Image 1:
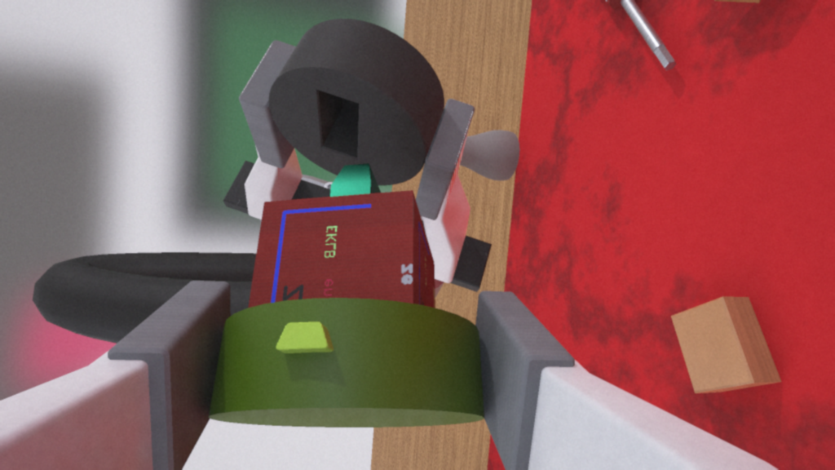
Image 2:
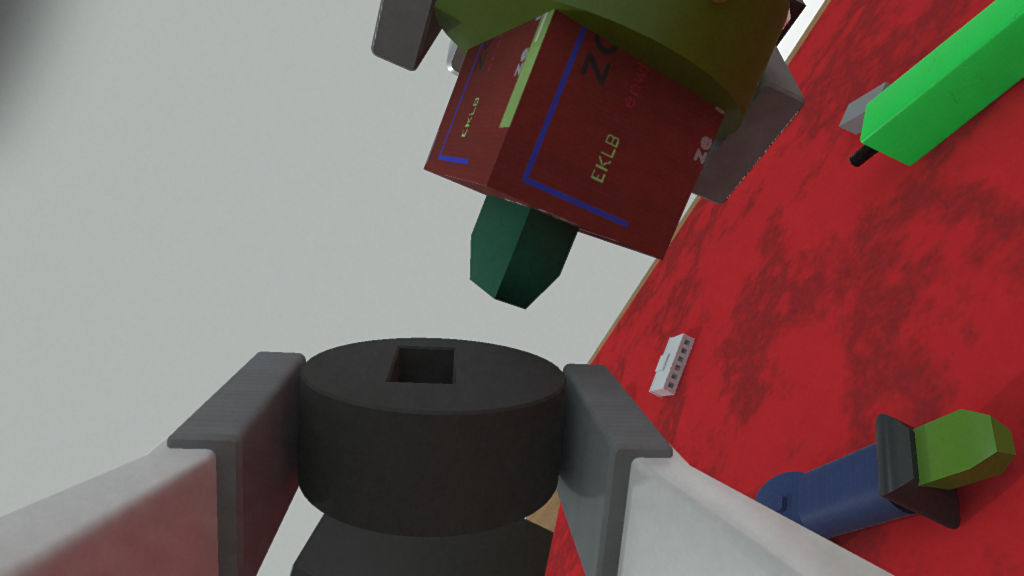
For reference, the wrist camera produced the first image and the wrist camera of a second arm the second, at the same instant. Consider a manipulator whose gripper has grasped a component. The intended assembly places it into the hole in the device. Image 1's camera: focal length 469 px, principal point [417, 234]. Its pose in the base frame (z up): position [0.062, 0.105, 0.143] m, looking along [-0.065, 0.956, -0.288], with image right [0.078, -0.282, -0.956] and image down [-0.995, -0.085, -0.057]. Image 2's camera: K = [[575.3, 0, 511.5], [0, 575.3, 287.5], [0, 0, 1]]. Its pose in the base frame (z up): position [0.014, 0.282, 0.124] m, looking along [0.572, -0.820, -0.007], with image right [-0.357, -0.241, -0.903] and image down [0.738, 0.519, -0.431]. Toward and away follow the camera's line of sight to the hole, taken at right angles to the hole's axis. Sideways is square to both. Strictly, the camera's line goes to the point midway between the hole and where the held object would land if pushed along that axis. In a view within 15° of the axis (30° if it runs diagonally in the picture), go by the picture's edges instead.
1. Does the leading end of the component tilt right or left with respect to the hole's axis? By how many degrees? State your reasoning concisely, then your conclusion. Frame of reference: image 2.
Leading end at [496, 293]
30 mm back along its center line: [569, 109]
If it were straight, that would be at [509, 94]
The difference has a component of 60.8 px right
At about 6.66 px/mm, that's 60.8 / 6.66 = 9.1 mm
Its back end leans asin(9.1 / 30) = 18° that way, so its leading end points left
Answer: 18° left

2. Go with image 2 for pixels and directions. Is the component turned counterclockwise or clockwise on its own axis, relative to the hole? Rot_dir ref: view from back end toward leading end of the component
Counterclockwise

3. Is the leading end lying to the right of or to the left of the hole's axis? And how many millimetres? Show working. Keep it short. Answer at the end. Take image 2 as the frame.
Leading end at [496, 293], hole at [425, 362]
Gap along the axis ≈ 11.4 mm
Pushed straight in, it lands at [491, 365]
Its miss has a component of 66.1 px right
Scale that way ≈ 6.39 px/mm
Offset = 66.1 / 6.39 = 10.3 mm
Answer: 10.3 mm right

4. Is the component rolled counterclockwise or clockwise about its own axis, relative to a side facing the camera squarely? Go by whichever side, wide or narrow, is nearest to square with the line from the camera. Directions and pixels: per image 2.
Counterclockwise

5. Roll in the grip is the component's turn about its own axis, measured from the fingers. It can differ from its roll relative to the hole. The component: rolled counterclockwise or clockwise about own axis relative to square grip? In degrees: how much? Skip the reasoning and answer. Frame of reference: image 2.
16° counterclockwise

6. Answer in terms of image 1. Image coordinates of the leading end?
[363, 179]

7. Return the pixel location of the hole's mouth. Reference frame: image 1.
[338, 127]

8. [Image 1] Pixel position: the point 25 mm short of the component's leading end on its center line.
[358, 286]

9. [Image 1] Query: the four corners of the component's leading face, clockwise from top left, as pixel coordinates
[344, 165], [368, 163], [381, 192], [359, 194]

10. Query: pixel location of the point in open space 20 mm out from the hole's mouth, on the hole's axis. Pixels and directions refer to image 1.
[304, 196]

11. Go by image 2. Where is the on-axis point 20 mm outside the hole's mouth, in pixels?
[431, 234]

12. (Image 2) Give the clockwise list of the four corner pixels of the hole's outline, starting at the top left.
[400, 345], [454, 348], [456, 383], [388, 381]

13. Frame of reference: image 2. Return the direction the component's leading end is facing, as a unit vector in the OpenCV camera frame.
[-0.37, 0.92, 0.10]

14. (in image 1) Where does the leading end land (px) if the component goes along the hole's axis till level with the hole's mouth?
[380, 141]

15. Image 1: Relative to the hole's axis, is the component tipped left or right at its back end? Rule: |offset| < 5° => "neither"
Right

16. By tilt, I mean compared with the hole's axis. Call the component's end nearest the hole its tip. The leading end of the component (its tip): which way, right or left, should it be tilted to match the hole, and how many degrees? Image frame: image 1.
Right, 17°
